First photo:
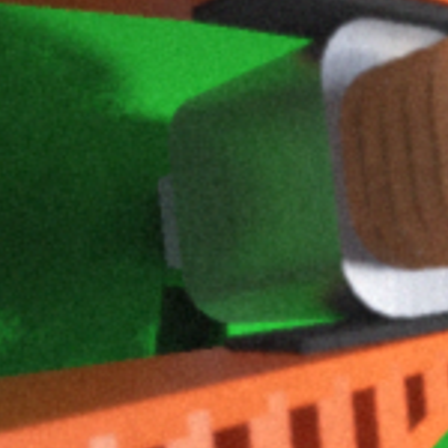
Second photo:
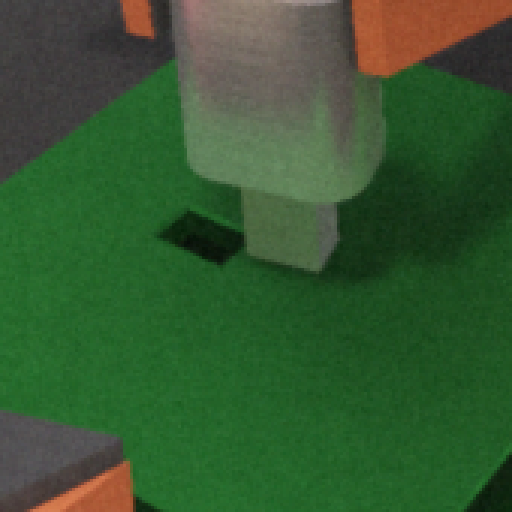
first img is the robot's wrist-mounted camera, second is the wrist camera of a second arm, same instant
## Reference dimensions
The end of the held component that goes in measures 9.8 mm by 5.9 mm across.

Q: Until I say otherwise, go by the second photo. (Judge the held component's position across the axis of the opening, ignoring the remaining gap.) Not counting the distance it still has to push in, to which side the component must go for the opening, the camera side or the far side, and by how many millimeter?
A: To the far side, 6 mm.
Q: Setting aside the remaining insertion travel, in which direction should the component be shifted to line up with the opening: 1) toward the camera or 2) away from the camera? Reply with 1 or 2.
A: 2
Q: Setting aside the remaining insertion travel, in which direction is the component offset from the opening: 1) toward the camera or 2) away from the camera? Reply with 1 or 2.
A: 1
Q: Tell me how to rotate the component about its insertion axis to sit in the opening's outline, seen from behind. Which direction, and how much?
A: Clockwise, 13.3 degrees
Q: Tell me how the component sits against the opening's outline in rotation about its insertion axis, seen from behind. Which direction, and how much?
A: Counterclockwise, 13.3 degrees
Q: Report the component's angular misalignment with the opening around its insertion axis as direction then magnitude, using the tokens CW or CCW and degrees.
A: CCW 13.3
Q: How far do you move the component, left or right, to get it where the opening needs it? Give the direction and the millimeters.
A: 11 mm left
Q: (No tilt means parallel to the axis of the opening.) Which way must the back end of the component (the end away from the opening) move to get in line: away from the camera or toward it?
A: Away from the camera
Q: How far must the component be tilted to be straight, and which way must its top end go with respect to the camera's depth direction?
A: 2.3 degrees, top end away from the camera
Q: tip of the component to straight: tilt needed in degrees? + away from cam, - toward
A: -2.3°
